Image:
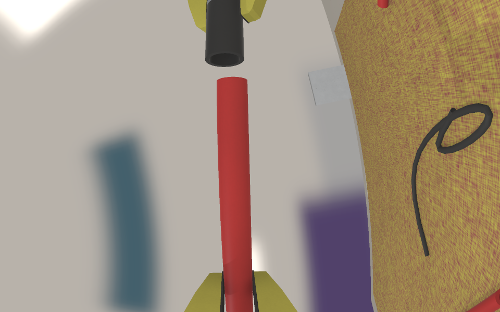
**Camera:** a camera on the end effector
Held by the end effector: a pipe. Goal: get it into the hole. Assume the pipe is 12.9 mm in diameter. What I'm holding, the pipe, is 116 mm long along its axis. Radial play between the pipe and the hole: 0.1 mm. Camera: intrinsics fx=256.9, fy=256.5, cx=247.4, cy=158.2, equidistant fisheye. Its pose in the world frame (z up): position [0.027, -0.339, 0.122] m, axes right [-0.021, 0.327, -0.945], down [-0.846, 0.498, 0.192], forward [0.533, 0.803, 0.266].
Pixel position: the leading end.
(231, 80)

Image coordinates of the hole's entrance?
(224, 59)

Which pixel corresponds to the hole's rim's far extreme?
(224, 65)

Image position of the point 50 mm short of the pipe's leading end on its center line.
(235, 200)

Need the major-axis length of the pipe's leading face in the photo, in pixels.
31 px

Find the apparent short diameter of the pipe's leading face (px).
8 px

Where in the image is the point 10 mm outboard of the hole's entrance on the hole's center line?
(224, 81)

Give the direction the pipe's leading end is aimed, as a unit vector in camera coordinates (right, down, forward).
[-0.03, -1.00, -0.04]

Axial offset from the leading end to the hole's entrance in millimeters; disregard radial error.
10 mm

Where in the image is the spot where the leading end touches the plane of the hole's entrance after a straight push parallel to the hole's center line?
(231, 59)

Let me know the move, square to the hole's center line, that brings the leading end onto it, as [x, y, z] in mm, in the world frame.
[0.1, -0.7, 3.0]

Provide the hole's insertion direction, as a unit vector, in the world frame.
[0.86, -0.48, -0.16]

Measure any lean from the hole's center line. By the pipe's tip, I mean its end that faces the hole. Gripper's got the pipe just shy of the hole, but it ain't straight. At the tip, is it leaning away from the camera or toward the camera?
Toward
